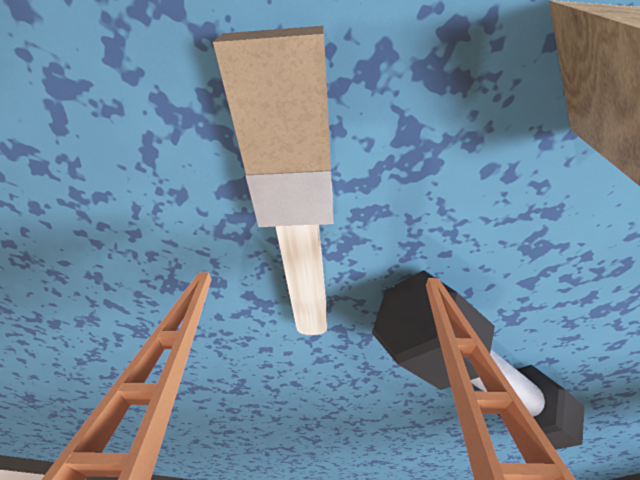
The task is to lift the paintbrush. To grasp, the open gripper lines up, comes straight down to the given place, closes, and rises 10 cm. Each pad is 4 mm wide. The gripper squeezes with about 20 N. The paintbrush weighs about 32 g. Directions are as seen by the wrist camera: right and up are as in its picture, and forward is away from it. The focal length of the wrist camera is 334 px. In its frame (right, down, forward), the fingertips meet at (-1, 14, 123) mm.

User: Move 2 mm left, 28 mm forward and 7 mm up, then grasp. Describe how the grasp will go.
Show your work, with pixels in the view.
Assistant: Open fingertips: (225, 254) and (402, 259)
Their height above the table: 18 mm
Way in: clear.
Between the pads: nothing. They close 6 mm short of it.
Answer: The fingers miss it, and close on air.
